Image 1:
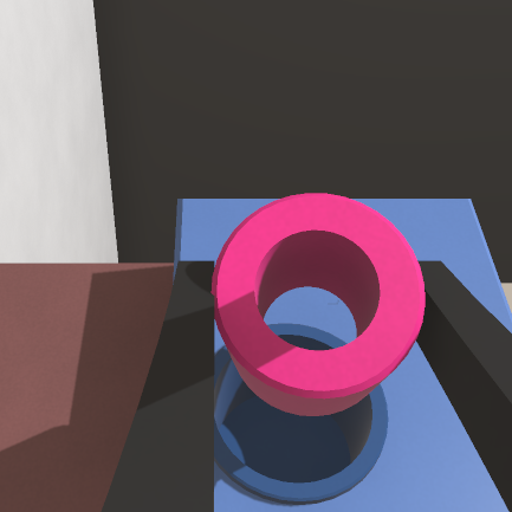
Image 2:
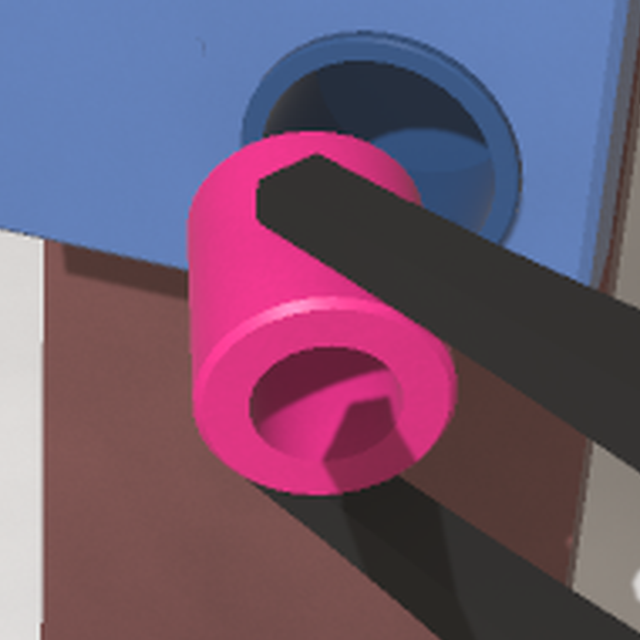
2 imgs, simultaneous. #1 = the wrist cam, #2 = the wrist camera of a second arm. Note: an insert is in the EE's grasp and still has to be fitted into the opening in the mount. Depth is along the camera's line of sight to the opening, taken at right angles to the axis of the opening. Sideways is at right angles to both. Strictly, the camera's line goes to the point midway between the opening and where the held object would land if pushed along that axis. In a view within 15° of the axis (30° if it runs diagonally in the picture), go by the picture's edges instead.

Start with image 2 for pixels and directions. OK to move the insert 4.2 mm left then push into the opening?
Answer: Not yet. That move goes the wrong way. Swing the insert's tail end 21° left, pivoting on its leading end. Move the insert 4.2 mm right. Then slide it straight in.
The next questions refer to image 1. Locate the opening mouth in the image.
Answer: [292, 402]
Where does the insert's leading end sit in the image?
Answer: [308, 332]
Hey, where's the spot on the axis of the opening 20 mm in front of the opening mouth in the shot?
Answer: [303, 346]
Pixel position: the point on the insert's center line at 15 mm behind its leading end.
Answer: [312, 311]
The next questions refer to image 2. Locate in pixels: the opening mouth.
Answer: [376, 168]
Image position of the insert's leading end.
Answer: [305, 227]
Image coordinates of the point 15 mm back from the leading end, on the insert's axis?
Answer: [315, 317]
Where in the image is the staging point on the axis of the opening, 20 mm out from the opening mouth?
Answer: [333, 256]
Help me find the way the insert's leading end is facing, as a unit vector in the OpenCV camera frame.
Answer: [-0.05, -0.49, 0.87]
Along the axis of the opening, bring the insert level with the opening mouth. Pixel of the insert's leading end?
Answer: [345, 151]
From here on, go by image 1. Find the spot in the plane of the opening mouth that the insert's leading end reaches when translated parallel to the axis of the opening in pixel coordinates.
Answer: [298, 383]
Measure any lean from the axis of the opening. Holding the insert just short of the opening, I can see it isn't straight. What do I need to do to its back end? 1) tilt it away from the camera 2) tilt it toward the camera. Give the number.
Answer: 1
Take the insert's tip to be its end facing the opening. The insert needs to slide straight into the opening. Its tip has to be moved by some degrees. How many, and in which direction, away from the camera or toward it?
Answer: 21 degrees, toward the camera.
